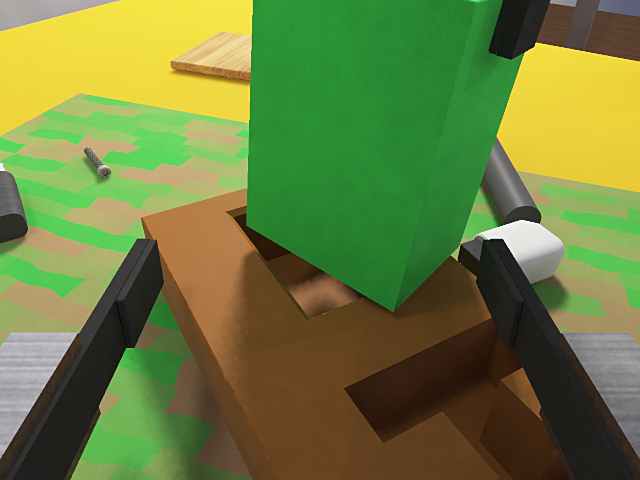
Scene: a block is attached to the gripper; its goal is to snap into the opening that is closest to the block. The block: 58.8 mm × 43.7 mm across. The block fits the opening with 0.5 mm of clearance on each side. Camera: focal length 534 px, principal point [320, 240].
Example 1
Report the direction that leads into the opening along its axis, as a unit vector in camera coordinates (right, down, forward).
[-0.01, 0.79, 0.61]
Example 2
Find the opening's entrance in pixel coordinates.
[324, 238]
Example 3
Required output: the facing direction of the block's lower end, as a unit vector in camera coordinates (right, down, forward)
[-0.11, 0.79, 0.61]
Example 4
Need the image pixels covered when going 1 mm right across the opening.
2.8
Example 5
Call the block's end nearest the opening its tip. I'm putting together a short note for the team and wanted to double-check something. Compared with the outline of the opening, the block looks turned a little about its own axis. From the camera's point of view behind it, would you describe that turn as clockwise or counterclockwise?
Counterclockwise
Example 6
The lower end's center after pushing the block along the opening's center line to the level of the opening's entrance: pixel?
[353, 245]
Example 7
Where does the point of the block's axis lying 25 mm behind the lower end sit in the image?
[365, 173]
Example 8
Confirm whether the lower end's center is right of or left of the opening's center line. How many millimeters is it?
10.0 mm right
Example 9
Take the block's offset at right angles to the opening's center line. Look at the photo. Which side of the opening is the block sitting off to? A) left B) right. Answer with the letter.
B
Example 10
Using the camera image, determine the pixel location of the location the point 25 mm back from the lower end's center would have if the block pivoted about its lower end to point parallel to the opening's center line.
[357, 173]
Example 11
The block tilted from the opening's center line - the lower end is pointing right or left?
Left
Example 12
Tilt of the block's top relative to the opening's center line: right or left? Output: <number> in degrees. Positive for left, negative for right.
-6
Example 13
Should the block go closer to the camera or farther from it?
Farther
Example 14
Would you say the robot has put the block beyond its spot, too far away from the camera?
No
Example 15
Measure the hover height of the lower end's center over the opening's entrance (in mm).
3.7
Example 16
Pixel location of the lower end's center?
[353, 236]
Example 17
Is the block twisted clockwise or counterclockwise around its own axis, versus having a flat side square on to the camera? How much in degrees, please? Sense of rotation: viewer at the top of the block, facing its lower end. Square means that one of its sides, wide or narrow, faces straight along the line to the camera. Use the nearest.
29° clockwise
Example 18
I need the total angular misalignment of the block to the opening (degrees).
6
